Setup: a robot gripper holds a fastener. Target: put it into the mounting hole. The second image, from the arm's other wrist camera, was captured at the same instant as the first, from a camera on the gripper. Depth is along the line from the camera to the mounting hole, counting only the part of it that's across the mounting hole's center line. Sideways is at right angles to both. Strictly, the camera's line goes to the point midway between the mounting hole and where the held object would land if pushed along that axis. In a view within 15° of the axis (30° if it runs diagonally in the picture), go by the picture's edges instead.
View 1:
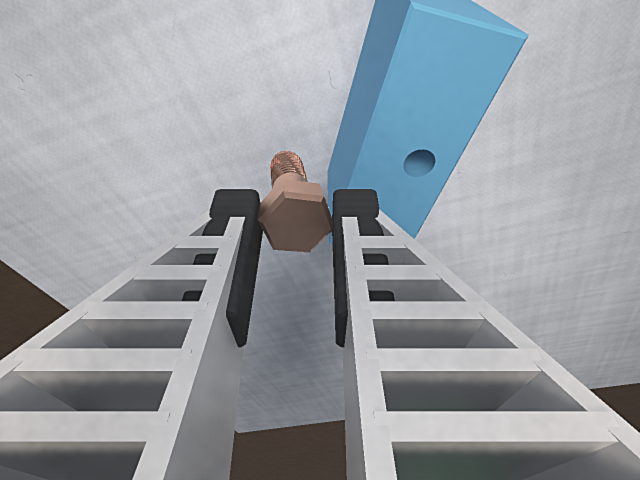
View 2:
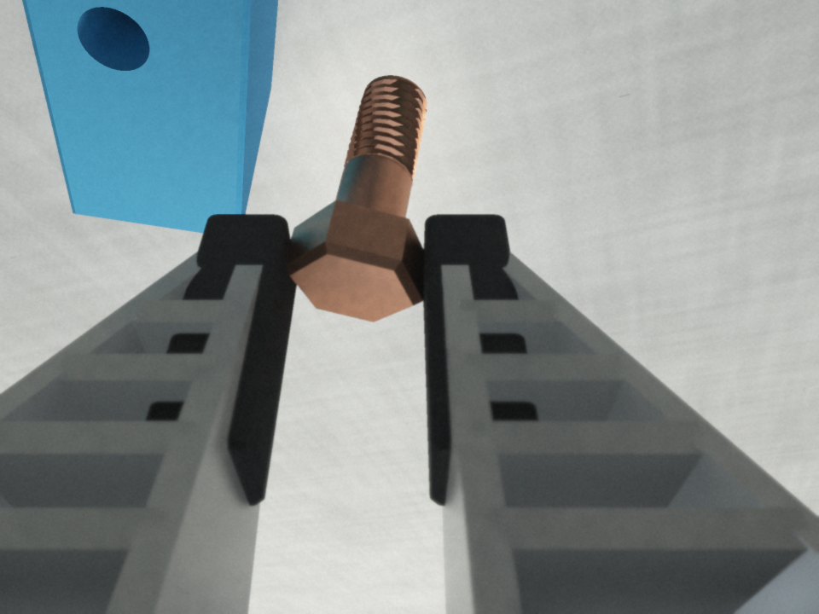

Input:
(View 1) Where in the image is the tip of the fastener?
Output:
x=286, y=165
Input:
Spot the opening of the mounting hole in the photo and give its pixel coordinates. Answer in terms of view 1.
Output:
x=419, y=163
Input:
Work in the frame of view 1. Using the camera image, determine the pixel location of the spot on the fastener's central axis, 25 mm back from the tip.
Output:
x=296, y=220
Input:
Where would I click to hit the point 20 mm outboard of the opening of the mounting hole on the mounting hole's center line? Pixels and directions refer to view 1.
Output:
x=437, y=210
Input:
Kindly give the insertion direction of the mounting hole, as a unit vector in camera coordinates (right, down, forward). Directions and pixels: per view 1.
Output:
[0.00, -0.68, 0.73]
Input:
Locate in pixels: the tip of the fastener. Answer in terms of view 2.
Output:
x=395, y=100
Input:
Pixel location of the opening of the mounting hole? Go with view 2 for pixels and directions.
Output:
x=113, y=40
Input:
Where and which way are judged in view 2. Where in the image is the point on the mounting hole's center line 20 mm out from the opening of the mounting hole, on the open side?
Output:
x=61, y=145
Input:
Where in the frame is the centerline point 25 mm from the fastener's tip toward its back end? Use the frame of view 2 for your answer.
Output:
x=356, y=273
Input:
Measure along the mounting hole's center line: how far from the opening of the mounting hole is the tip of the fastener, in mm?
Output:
7.0 mm
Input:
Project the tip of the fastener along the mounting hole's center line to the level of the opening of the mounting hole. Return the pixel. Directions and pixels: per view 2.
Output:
x=395, y=66
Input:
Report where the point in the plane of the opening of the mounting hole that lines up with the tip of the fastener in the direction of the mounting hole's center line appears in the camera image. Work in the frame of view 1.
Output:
x=288, y=151
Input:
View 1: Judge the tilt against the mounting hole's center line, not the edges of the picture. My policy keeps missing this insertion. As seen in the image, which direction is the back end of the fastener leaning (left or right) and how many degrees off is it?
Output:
Right, 10 degrees
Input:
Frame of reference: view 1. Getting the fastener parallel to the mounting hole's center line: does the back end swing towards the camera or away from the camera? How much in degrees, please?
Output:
away, 6°
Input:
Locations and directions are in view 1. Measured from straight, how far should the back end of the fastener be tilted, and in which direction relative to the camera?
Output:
6°, away from the camera
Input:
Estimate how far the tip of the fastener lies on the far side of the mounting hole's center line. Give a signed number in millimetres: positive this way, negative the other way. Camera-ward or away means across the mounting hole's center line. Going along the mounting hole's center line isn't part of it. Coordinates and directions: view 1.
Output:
-10.0
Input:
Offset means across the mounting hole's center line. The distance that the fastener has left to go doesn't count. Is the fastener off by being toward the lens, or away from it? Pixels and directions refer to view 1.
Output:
Toward the lens, 10.0 mm.
